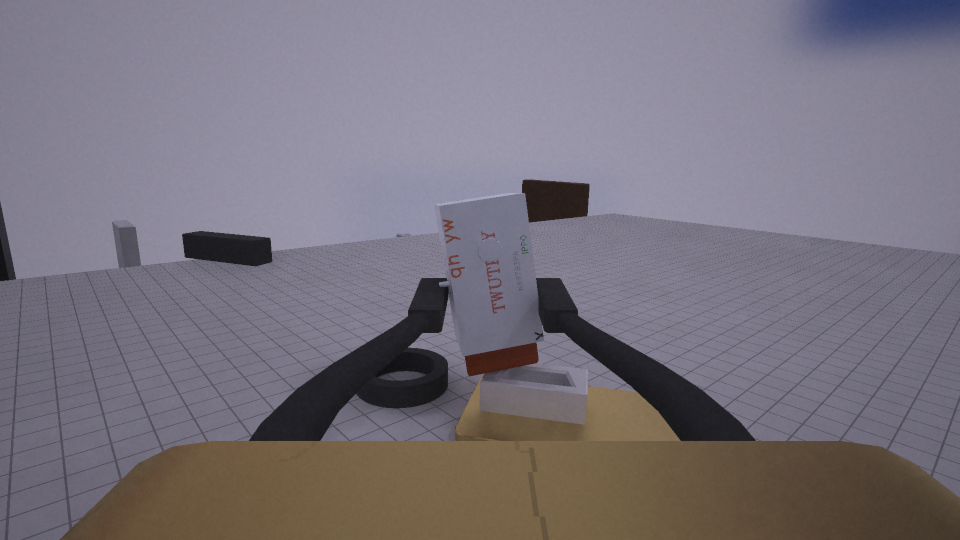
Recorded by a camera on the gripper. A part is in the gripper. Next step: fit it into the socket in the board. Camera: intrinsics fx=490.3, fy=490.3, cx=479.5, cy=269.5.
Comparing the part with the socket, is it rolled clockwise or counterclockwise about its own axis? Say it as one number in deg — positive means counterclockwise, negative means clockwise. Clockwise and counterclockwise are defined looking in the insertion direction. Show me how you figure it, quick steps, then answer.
Across its lower end, its midline runs from [468, 371] to [532, 358]
Matched to the socket, that would run from [469, 366] to [533, 363]
So it's rolled about 22° counterclockwise
Answer: +22
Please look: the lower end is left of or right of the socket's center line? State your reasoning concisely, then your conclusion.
Lower end at [501, 365], socket at [535, 374]
Gap along the axis ≈ 1.8 mm
Pushed straight in, it lands at [500, 370]
Its miss has a component of 35.1 px left
Scale that way ≈ 2.98 px/mm
Offset = 35.1 / 2.98 = 11.8 mm
Answer: left
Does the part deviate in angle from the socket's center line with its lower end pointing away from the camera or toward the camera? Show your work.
If it were straight, the part would be seen about 66° from end-on
It's seen about 69° from end-on
Its rear end leans 69 - 66 = 3° away from the camera, so its lower end points toward the camera
Answer: toward
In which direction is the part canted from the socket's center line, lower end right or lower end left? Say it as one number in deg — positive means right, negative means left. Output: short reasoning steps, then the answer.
Lower end at [501, 365]
50 mm back along its center line: [479, 218]
If it were straight, that would be at [505, 217]
The difference has a component of 26.5 px left
At about 3.14 px/mm, that's 26.5 / 3.14 = 8.4 mm
Its rear end leans asin(8.4 / 50) = 10° that way, so its lower end points right
Answer: +10
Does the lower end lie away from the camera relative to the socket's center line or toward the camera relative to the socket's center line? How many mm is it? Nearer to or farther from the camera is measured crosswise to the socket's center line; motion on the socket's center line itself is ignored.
away, 1.9 mm
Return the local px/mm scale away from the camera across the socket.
1.3
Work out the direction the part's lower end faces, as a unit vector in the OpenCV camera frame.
[0.14, 0.97, 0.17]
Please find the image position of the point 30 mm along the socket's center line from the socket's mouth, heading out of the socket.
[540, 287]
